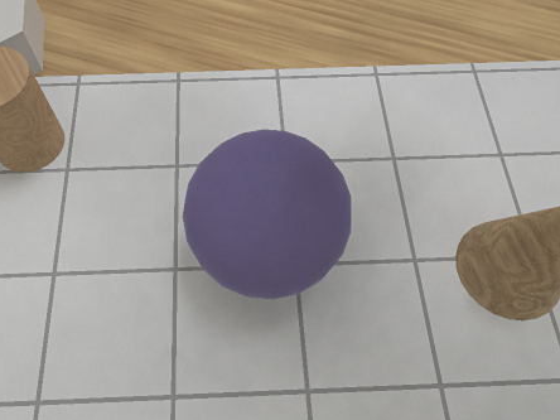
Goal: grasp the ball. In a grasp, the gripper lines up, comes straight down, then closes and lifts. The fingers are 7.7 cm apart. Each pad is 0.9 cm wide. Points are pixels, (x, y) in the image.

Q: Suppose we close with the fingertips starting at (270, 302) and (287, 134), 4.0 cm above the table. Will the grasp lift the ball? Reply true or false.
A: true
